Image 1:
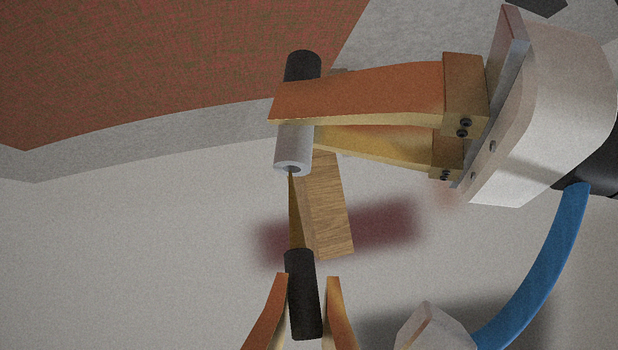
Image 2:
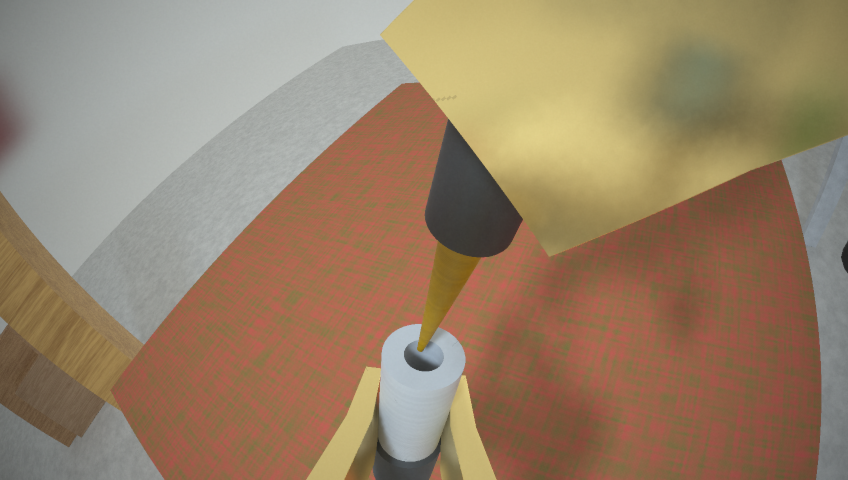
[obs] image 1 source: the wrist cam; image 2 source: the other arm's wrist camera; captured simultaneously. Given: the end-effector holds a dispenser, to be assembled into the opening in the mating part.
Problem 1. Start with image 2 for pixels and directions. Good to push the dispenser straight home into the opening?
Not yet. Tilt the dispenser's tail end 5° to the left and 12° away from the viewer, pivoting on its leading end. Shift the dispenser 1.0 mm to the right and 1.1 mm toward the viewer. Then slide it straight in.
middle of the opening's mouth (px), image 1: [291, 169]
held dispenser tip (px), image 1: [290, 171]
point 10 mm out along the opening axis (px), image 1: [289, 188]
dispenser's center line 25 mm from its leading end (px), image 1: [294, 219]
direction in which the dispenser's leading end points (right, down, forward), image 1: [-0.12, -0.85, 0.51]
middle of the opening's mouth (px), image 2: [423, 355]
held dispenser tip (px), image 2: [420, 348]
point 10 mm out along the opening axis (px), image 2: [429, 325]
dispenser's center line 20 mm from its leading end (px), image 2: [439, 301]
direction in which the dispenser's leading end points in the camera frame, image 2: [-0.17, 0.65, 0.74]
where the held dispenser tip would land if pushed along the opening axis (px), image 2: [420, 350]
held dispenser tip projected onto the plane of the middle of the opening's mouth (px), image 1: [290, 170]
